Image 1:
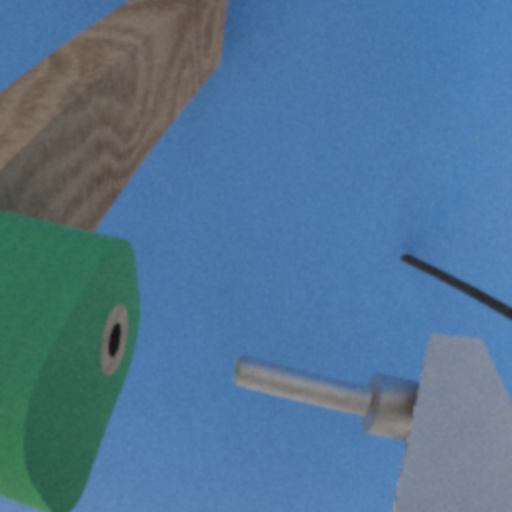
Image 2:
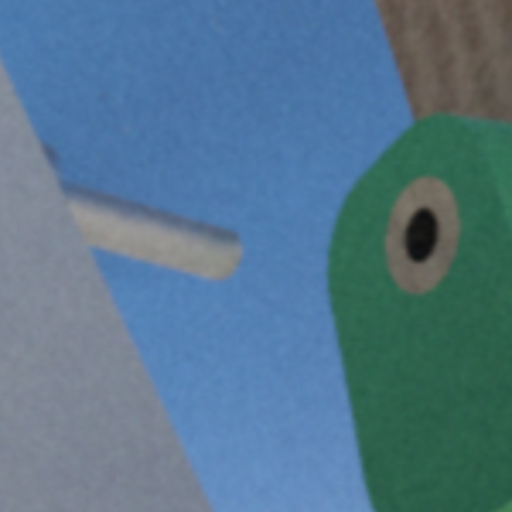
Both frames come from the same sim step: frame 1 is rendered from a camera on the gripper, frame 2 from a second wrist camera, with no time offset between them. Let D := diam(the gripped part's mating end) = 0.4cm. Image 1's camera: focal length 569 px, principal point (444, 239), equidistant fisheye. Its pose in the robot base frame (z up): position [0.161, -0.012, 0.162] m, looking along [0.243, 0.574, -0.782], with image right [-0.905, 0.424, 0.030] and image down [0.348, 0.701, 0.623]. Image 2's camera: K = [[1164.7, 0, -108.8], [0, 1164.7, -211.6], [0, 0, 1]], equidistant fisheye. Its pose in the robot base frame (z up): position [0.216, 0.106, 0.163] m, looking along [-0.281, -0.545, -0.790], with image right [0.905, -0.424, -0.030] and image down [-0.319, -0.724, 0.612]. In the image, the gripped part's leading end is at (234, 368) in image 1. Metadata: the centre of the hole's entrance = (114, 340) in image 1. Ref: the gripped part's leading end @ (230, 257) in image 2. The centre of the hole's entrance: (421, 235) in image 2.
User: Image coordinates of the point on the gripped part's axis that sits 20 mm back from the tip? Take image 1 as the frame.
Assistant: (384, 405)
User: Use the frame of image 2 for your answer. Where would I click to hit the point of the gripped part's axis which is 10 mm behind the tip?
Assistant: (123, 227)
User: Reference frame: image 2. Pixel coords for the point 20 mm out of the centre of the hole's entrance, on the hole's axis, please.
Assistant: (213, 214)
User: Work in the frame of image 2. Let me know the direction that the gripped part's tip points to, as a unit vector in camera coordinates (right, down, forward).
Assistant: [0.90, 0.39, 0.21]
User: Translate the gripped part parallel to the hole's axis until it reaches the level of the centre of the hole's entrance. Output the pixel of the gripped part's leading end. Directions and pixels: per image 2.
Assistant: (409, 271)
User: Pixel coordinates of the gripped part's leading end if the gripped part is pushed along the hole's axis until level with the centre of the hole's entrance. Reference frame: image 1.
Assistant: (106, 338)
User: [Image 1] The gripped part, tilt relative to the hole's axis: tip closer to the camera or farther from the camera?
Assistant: Closer
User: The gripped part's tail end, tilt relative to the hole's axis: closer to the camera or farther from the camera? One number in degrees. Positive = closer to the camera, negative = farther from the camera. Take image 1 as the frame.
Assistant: -10
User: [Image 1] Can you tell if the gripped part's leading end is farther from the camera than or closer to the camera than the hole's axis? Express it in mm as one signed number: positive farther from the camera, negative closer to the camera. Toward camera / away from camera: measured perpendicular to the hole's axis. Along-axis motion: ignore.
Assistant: -3.3
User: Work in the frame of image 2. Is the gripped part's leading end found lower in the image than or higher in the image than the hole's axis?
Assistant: Lower
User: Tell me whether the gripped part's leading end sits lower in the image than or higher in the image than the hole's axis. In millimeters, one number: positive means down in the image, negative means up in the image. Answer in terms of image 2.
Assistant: 3.1
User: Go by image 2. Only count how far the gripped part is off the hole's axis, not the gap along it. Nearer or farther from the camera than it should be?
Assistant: farther
